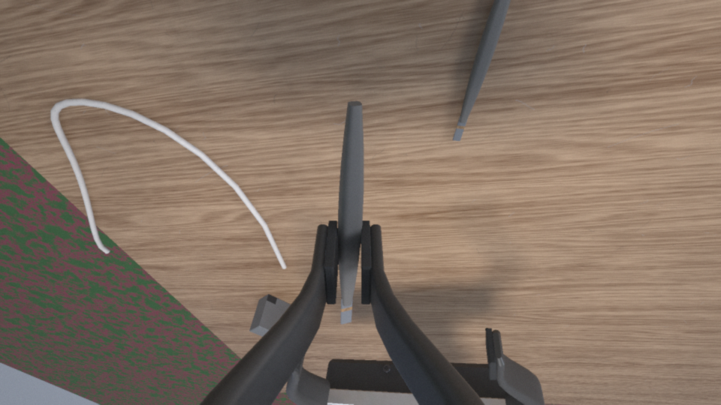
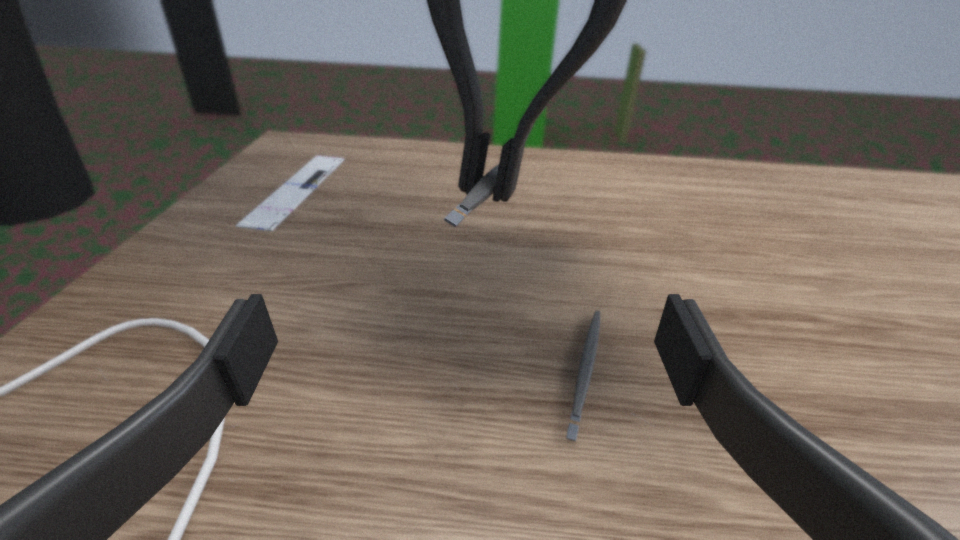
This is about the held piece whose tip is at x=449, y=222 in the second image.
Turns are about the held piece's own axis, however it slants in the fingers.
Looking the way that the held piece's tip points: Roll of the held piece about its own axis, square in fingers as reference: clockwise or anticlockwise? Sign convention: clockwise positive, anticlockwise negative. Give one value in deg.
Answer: -18
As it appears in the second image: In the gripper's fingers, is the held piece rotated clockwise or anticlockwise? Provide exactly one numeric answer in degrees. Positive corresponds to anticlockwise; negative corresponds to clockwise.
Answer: -18
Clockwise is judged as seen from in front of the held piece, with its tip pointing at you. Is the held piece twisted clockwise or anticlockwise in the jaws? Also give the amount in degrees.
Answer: 18 degrees clockwise
